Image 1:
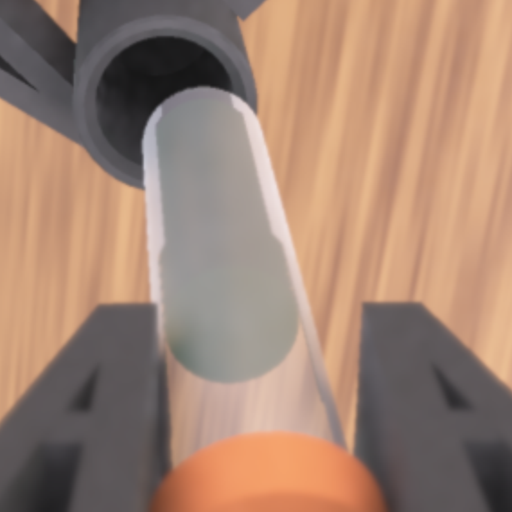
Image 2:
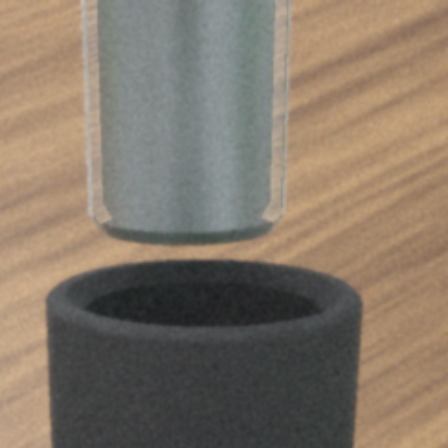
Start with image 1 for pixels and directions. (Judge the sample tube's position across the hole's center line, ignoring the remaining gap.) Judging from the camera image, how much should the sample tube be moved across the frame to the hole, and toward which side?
3.6 mm toward the left
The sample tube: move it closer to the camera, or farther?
Closer
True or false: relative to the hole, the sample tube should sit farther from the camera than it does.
False
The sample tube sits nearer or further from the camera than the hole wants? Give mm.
Further, 3.1 mm.
